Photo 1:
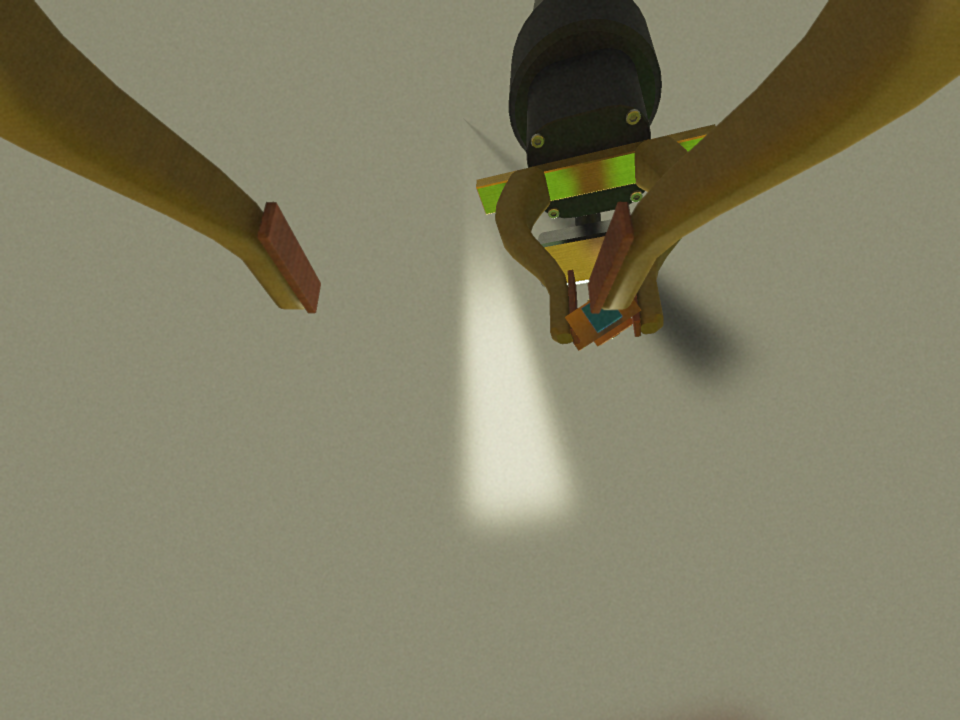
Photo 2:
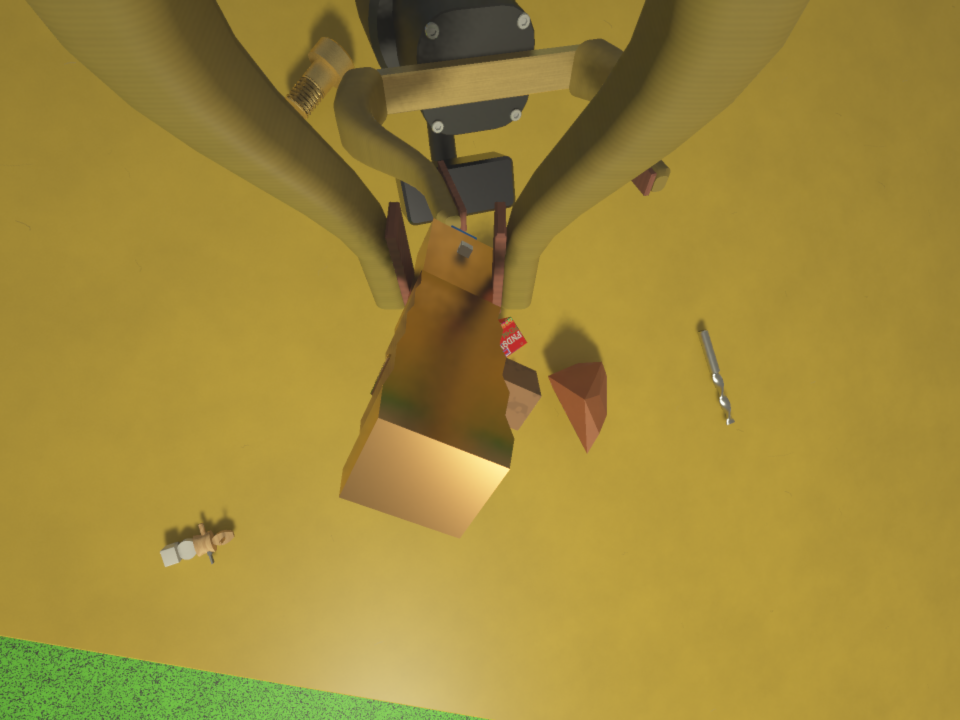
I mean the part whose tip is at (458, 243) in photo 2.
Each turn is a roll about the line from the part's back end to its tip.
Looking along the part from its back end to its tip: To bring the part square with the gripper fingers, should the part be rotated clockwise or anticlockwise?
Anticlockwise
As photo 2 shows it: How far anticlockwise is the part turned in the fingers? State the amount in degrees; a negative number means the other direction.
-27
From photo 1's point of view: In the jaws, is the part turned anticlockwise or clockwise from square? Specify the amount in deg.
27° anticlockwise
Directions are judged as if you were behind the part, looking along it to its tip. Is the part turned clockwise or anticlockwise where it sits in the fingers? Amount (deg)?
27° clockwise
